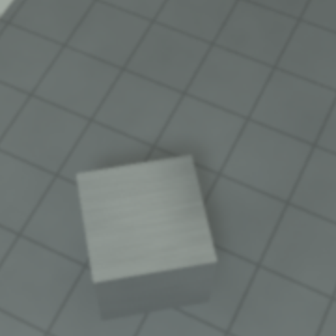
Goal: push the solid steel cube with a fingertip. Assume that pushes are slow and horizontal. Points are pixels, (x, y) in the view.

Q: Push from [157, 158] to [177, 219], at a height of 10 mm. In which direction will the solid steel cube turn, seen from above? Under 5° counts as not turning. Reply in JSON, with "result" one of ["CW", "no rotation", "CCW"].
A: {"result": "CW"}
